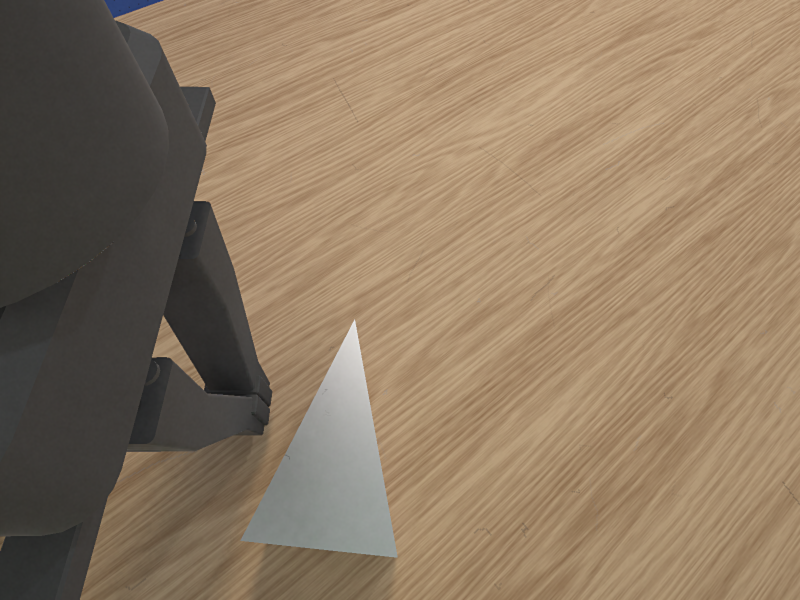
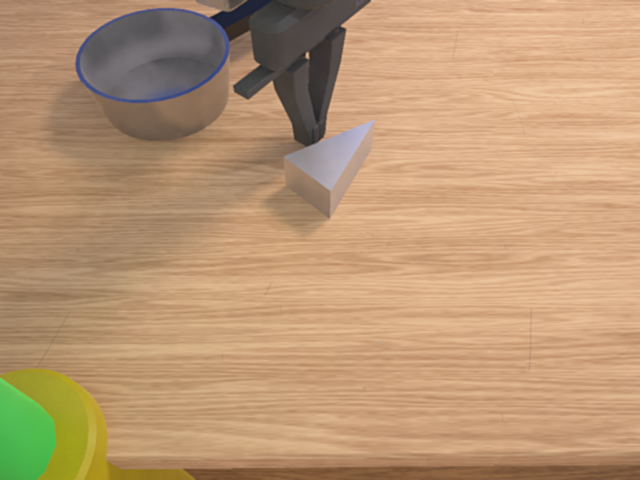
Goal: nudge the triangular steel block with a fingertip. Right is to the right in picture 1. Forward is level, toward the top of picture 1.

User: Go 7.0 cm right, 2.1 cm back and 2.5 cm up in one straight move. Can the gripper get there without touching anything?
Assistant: No.
